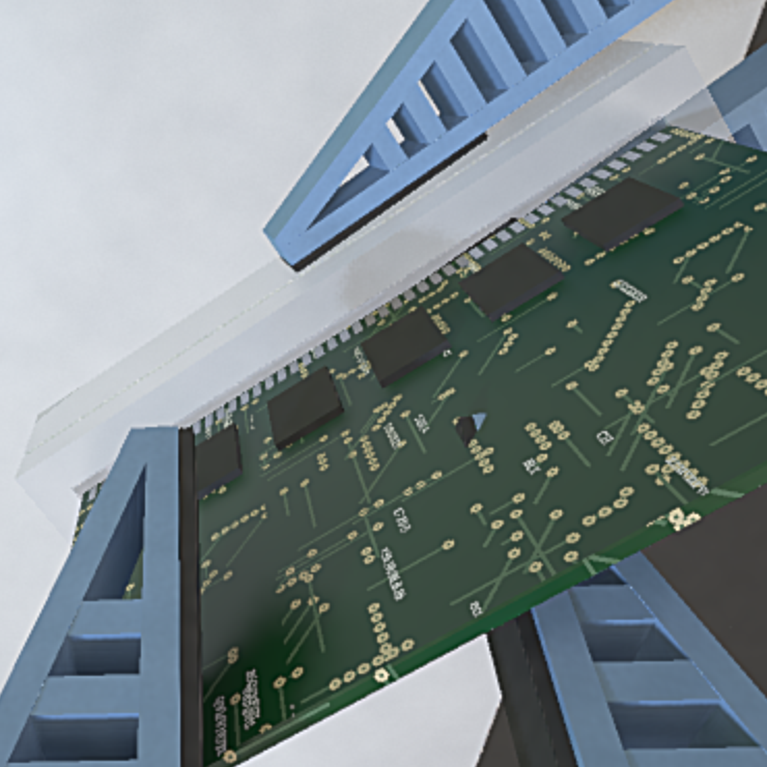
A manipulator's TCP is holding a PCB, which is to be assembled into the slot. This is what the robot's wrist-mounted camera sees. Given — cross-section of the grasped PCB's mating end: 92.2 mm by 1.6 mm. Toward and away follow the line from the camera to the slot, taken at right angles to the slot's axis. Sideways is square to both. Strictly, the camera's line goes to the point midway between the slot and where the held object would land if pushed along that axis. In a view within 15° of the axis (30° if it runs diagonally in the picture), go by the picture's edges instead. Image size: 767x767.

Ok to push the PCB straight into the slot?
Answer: Yes. It's lined up and straight, so push it straight in.
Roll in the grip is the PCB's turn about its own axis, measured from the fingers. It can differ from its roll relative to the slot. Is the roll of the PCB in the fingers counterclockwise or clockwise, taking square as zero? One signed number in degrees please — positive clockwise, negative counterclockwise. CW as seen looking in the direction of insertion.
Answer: -32
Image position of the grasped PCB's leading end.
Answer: [358, 326]
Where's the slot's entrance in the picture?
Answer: [353, 324]
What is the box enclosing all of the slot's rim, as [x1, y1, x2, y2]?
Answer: [78, 119, 667, 501]
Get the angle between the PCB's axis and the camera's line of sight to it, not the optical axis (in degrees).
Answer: 21
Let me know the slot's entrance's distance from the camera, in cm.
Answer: 13.5 cm
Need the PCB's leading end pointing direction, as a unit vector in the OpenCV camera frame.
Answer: [0.03, -0.31, 0.95]
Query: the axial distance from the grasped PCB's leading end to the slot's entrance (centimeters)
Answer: 0.13
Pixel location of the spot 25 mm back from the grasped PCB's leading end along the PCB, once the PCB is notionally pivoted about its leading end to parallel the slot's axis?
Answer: [396, 399]
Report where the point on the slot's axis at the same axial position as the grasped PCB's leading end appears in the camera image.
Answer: [354, 327]
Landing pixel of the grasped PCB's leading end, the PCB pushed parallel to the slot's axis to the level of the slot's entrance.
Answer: [356, 323]
